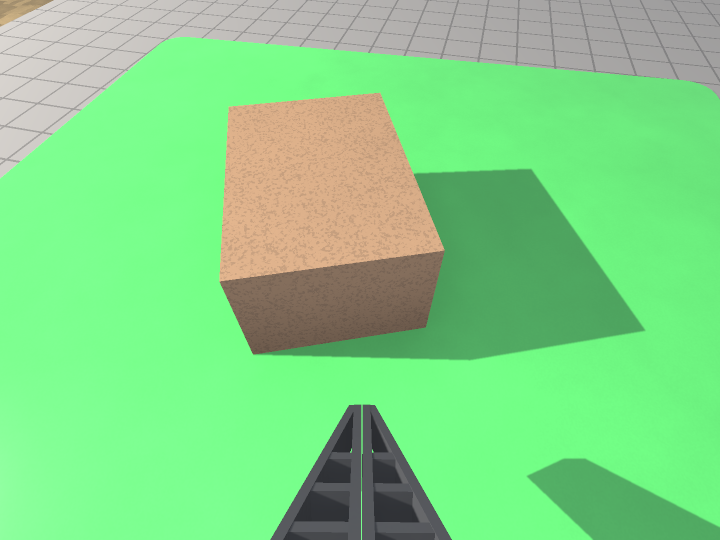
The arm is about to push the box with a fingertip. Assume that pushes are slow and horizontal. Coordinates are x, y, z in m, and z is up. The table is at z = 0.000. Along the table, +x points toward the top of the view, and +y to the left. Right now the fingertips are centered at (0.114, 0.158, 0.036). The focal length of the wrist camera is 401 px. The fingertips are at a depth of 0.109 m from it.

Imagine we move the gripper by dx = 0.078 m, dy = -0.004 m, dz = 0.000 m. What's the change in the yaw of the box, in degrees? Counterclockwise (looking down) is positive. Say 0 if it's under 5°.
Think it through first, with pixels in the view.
The push goes from (362, 420) to (372, 219).
In the view, it goes mostly up.
The center of mass is at (322, 211). Projected to the push's height, it's at (320, 190).
The push's line passes right of the center of mass.
Pushing up, right of the center of mass, turns it counterclockwise.
Answer: 14
